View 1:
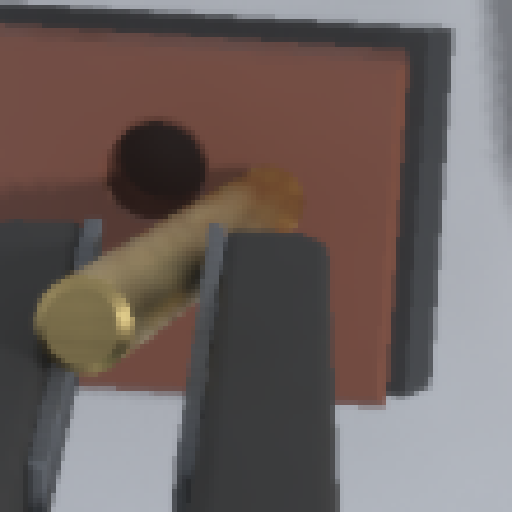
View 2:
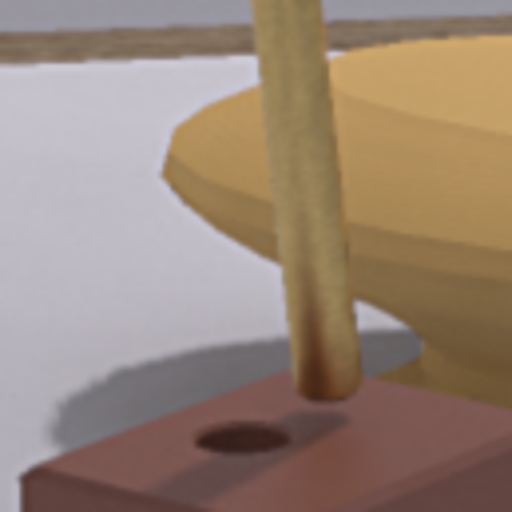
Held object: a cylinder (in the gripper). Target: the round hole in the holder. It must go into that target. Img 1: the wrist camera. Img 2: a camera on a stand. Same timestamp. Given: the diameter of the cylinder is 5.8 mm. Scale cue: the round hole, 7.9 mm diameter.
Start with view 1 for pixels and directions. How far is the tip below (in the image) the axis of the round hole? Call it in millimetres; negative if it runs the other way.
2.1

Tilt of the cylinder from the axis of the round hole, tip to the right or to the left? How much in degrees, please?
Right, 8°
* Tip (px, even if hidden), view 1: x=269, y=200
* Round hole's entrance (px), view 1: x=154, y=171
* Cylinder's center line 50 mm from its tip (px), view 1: x=127, y=295
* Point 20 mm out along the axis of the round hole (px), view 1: x=134, y=201
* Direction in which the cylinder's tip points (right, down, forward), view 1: [0.17, -0.05, 0.98]
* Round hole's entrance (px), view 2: x=243, y=437
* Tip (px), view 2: x=329, y=391
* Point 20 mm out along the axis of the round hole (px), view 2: x=237, y=197
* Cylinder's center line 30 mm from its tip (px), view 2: x=291, y=49
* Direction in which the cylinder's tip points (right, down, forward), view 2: [0.10, 0.97, 0.21]
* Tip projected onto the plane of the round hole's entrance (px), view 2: x=330, y=412
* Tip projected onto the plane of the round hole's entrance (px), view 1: x=270, y=198

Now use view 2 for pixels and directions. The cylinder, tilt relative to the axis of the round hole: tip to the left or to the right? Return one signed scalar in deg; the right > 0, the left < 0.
5

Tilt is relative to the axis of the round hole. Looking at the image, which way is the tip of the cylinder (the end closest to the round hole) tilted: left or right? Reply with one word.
right
